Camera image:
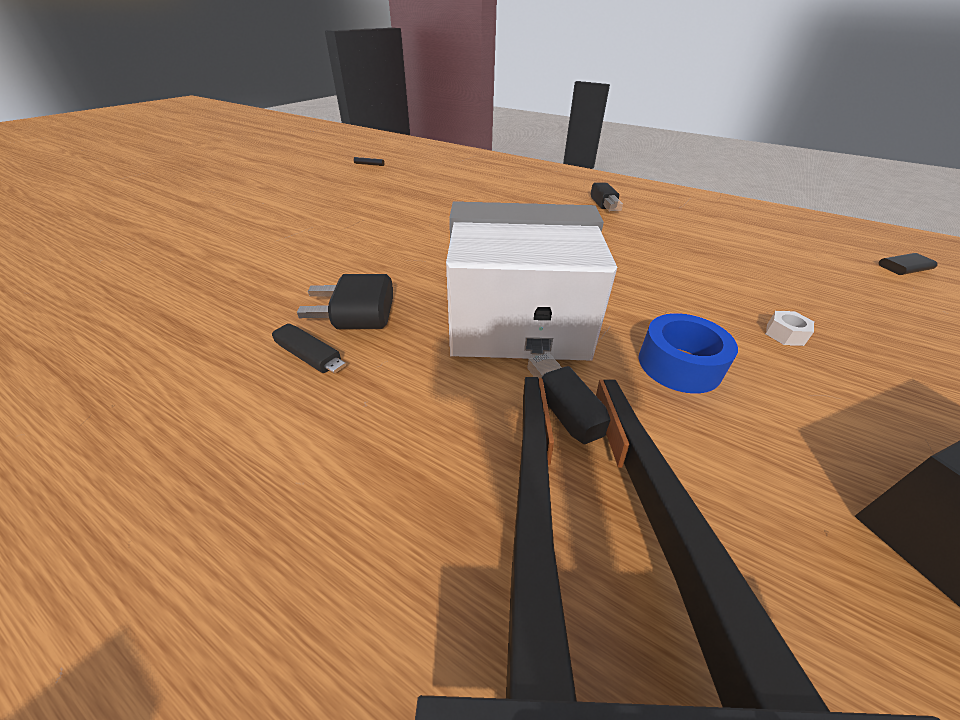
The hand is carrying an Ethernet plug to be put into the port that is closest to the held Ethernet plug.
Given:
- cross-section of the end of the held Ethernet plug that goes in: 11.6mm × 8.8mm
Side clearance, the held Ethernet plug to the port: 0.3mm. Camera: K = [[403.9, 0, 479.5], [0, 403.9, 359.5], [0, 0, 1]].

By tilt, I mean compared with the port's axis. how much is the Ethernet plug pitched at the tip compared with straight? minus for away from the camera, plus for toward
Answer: +6°

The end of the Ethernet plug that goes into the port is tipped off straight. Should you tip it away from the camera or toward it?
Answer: away

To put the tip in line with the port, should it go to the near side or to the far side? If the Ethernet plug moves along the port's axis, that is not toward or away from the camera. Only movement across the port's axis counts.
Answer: near side

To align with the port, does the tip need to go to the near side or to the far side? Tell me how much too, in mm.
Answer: near side, 4.5 mm

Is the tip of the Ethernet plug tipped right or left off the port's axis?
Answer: left

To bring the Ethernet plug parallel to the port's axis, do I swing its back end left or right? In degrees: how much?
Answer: left, 25°

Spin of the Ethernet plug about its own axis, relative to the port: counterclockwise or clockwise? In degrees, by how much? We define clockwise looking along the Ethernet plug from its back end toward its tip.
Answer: 0°

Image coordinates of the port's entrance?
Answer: x=538, y=344

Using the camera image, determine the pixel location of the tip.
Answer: x=537, y=360

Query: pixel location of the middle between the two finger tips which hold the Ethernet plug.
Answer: x=568, y=389

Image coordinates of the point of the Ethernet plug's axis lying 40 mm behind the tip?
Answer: x=585, y=417

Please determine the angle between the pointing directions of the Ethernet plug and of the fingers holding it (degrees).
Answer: 28°

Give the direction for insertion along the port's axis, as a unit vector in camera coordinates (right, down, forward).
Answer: [0.03, -0.66, 0.75]

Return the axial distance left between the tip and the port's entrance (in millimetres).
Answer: 6.7 mm

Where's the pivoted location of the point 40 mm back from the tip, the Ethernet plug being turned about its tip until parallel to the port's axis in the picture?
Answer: x=545, y=423

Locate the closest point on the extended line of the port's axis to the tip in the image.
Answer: x=539, y=353

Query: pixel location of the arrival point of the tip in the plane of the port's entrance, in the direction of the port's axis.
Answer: x=536, y=351
